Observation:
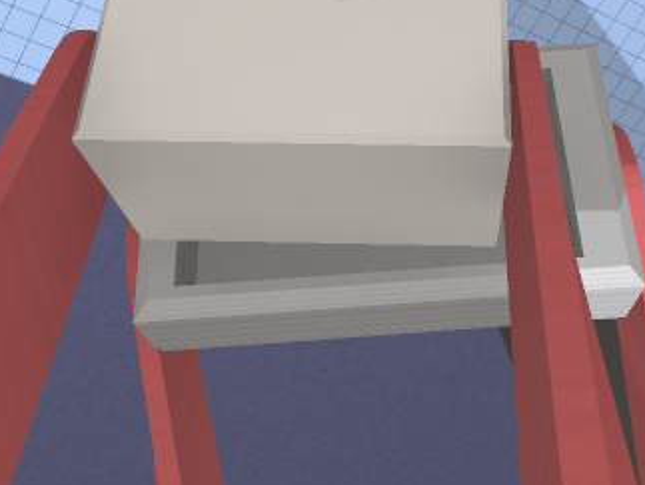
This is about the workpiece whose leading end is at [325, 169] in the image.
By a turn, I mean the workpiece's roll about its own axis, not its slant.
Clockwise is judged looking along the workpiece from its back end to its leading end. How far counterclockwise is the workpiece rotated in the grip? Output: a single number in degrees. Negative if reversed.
0
